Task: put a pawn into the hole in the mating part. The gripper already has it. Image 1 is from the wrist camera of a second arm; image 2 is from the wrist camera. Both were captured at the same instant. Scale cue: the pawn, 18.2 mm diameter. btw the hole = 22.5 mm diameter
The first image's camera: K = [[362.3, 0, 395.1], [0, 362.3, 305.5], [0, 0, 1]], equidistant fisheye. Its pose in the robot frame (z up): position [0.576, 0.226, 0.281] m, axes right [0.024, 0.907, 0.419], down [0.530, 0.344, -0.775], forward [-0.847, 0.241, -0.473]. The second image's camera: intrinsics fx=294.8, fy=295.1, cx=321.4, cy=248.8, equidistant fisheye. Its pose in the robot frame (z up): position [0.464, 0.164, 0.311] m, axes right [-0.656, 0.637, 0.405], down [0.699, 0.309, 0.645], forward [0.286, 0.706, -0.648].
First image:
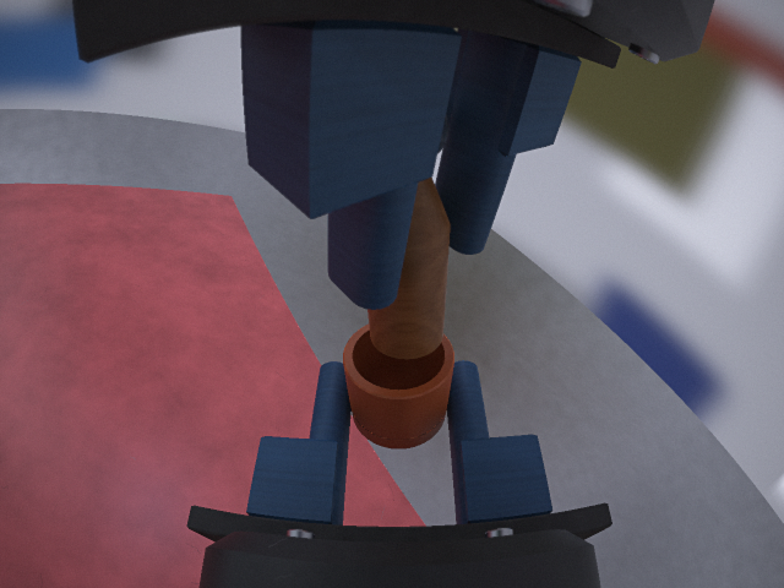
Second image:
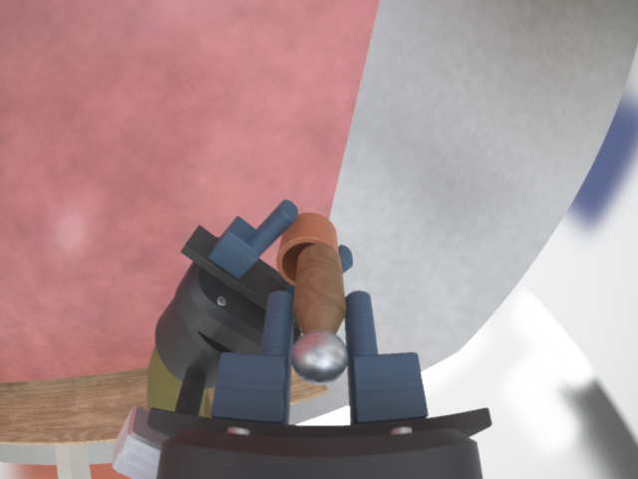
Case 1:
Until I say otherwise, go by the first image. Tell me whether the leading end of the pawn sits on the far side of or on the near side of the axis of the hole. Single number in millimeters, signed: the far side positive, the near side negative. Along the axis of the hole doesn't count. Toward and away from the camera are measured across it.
+5.1
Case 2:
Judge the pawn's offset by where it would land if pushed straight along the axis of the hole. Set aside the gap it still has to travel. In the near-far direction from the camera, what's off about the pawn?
It's too far from the camera.
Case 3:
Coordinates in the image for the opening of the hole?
(398, 352)
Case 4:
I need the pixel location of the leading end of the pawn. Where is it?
(406, 334)
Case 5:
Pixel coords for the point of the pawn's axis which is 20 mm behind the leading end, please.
(405, 265)
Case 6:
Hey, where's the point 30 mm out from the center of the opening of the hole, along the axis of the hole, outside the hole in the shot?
(397, 243)
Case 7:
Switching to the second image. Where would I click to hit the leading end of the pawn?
(319, 262)
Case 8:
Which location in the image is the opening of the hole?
(307, 265)
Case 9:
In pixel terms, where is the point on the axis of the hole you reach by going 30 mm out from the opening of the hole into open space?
(305, 314)
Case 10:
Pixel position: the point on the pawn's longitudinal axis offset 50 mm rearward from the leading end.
(319, 357)
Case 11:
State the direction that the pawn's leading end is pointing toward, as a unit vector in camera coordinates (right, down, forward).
[-0.01, -0.51, 0.86]
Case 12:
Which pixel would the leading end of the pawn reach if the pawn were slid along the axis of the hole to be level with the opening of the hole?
(319, 260)
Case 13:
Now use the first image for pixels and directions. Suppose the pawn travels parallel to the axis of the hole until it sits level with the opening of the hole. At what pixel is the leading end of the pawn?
(406, 338)
